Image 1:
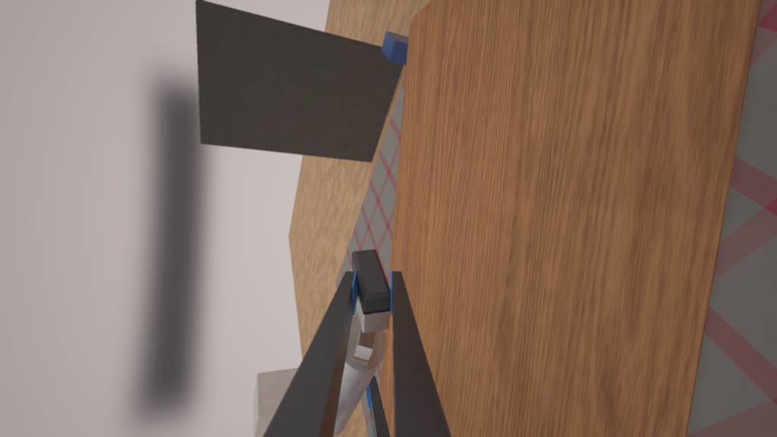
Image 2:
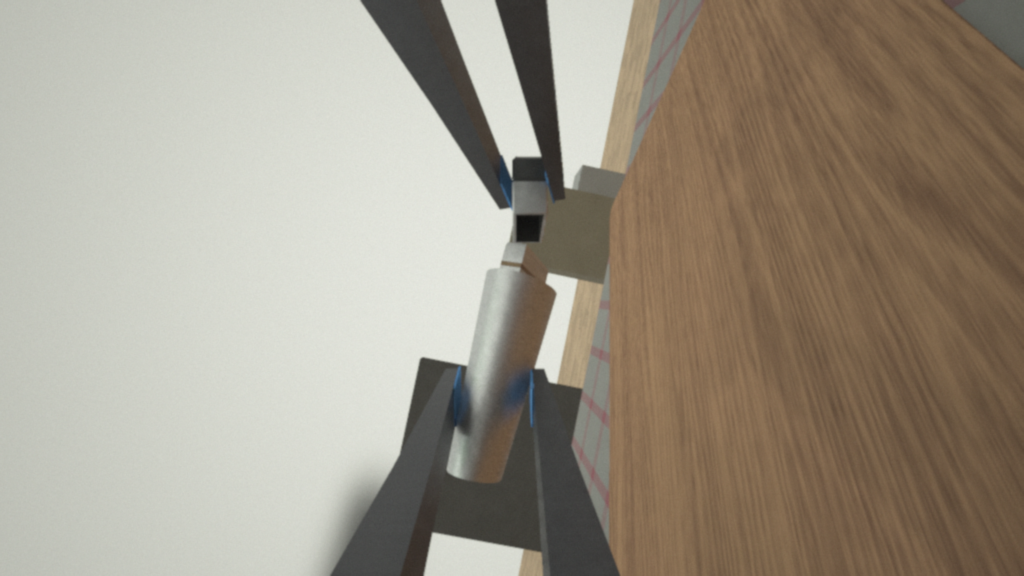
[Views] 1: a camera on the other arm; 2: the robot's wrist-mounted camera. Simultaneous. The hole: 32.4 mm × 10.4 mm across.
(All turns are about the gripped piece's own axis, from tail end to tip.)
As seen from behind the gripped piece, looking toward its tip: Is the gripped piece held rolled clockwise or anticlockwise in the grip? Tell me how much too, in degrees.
Anticlockwise, 20°

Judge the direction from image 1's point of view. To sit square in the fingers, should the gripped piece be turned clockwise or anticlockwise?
Anticlockwise

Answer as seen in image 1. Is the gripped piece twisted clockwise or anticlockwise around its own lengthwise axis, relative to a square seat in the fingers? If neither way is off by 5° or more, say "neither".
Clockwise

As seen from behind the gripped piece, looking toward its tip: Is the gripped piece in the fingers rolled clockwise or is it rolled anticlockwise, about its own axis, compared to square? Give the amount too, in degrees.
Anticlockwise, 20°
